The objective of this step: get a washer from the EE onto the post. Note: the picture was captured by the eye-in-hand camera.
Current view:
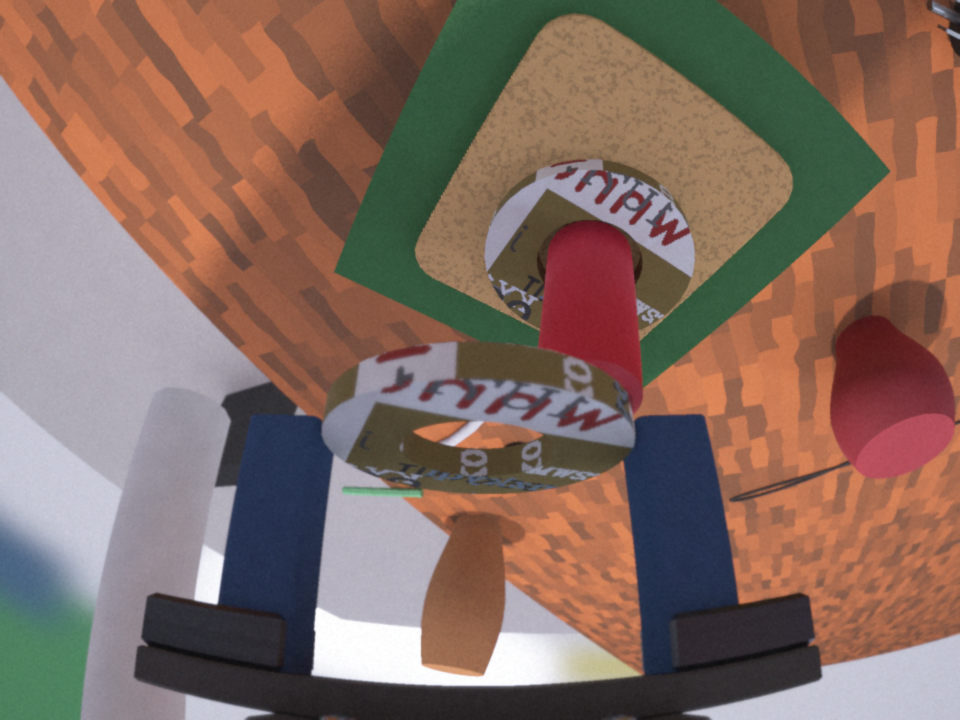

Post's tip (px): (587,405)
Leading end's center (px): (478,421)
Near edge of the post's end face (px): (594,375)
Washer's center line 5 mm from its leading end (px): (477,447)
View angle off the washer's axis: 66.4°
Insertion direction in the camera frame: [0.16, -0.74, 0.66]
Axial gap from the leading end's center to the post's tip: 9.5 mm
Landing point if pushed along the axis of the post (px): (486,381)
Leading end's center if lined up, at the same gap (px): (586,445)
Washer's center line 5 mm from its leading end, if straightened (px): (474,444)
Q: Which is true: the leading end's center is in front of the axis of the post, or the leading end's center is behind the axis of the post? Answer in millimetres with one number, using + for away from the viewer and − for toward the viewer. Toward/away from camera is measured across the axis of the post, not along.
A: -3.9
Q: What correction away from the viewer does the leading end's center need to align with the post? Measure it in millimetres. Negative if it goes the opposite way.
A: 3.9
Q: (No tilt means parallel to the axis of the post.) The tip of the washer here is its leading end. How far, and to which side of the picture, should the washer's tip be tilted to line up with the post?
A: 7.3° to the right
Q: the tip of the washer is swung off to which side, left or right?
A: left
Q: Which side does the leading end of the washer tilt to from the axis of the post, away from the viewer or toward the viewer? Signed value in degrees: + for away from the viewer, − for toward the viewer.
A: -11.7
